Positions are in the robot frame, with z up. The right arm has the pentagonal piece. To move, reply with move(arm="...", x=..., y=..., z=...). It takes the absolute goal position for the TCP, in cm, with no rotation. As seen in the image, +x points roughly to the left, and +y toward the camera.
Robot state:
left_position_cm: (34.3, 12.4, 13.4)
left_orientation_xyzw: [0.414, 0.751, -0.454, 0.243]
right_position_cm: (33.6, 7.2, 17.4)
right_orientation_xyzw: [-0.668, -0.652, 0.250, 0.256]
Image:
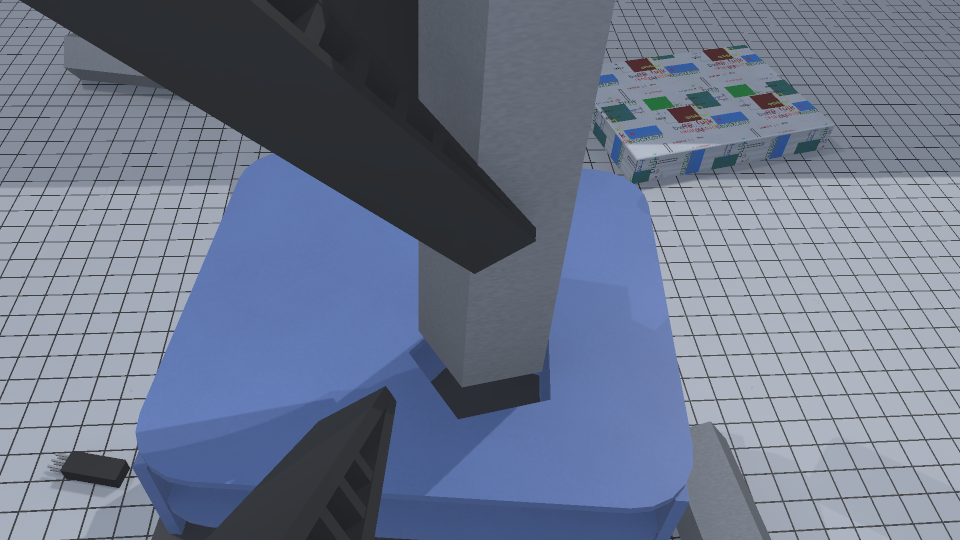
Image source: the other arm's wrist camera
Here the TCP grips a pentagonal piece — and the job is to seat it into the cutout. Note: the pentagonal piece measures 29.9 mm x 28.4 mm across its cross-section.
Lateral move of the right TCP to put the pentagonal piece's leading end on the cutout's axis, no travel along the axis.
move(arm="right", x=33.6, y=7.4, z=17.4)
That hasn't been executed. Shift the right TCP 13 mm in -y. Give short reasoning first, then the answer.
Now at (33.6, 7.2, 17.4)
Move by (0.0, -1.3, 0.0)
x: 33.6 + 0.0 = 33.6
y: 7.2 - 1.3 = 5.9
z: 17.4 + 0.0 = 17.4
=> move(arm="right", x=33.6, y=5.9, z=17.4)
